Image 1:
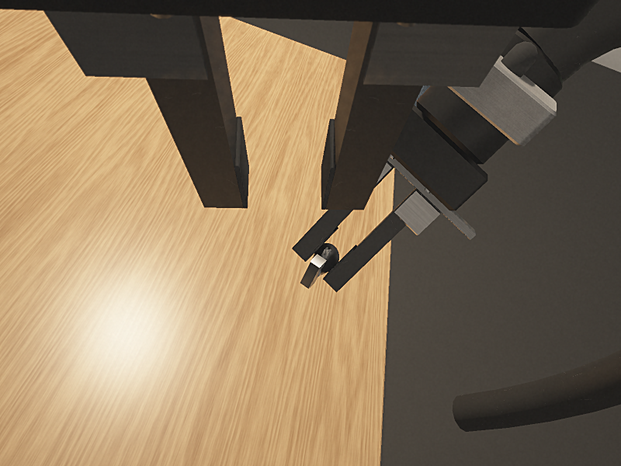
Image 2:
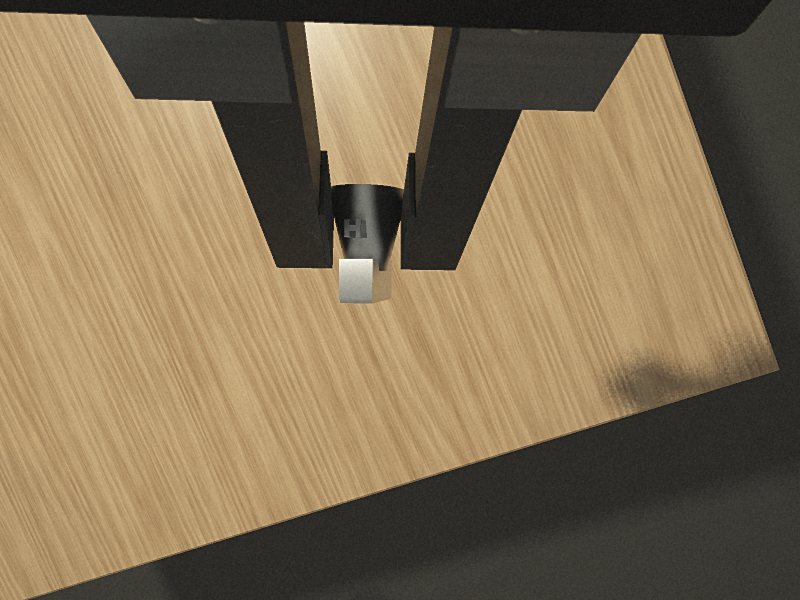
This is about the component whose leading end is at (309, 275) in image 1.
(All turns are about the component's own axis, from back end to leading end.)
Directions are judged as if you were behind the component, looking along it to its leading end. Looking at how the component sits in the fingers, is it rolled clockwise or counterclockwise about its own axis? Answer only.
Clockwise
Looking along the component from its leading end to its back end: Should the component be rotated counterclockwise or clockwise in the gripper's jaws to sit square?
Clockwise
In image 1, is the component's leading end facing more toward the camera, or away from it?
Toward
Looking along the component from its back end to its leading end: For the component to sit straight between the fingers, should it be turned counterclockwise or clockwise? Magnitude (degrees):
Counterclockwise, 13°
